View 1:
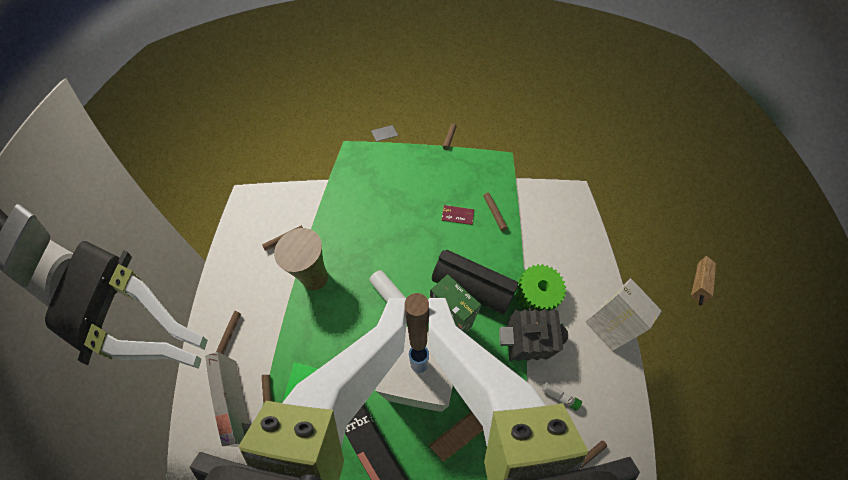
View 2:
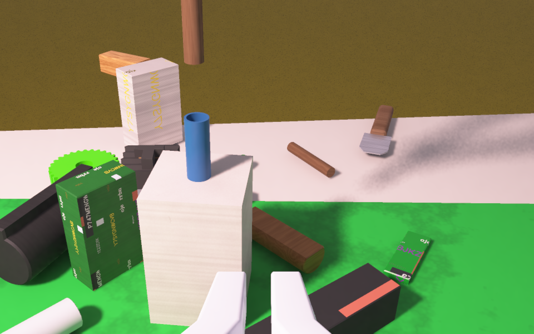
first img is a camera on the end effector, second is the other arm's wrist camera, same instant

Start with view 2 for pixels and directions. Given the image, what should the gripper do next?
It's lined up and straight, so push it straight in.
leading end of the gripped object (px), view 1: (418, 342)
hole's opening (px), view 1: (418, 353)
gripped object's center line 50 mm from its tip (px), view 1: (416, 309)
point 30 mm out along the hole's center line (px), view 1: (418, 341)
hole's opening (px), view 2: (196, 117)
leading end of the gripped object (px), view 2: (194, 61)
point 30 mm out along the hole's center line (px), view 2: (194, 59)
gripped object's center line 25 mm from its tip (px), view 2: (191, 7)
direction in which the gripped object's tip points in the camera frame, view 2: [-0.02, 0.87, 0.49]
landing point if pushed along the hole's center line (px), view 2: (196, 117)
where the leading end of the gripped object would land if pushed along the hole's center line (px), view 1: (418, 353)
